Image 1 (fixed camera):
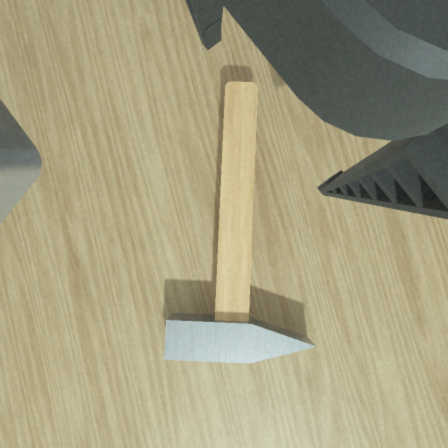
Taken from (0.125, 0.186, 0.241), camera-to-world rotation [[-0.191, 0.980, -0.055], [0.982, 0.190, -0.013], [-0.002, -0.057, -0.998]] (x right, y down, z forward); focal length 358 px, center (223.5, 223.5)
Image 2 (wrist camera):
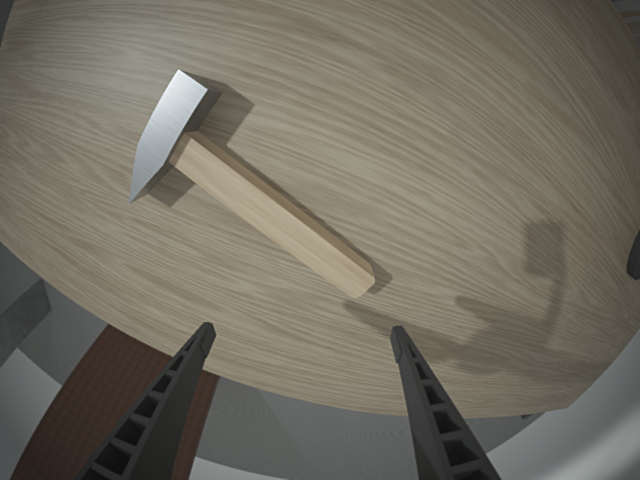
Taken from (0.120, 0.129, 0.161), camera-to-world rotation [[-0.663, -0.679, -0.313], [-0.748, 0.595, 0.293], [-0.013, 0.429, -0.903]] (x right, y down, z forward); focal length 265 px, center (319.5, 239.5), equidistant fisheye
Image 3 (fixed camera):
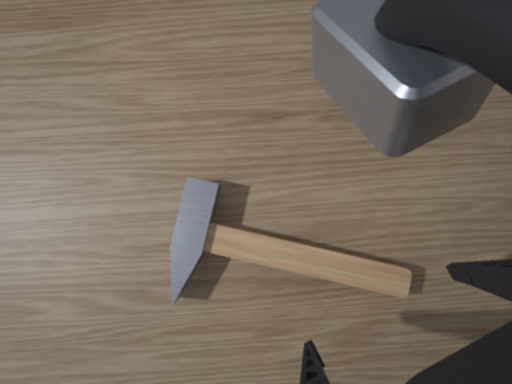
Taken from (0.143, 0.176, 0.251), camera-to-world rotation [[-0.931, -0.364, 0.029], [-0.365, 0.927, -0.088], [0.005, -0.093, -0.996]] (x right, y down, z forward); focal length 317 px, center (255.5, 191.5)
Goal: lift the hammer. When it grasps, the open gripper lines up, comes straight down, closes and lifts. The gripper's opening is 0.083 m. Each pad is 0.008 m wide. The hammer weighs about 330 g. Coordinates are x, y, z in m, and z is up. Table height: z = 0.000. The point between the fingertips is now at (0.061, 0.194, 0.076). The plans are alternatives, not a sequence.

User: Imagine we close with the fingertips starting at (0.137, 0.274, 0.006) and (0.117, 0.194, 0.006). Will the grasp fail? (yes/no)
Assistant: yes

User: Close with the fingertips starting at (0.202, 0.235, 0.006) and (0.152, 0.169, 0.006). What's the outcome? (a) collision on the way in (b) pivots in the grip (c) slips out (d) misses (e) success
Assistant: e

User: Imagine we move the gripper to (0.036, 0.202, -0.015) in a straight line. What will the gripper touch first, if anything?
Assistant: The table
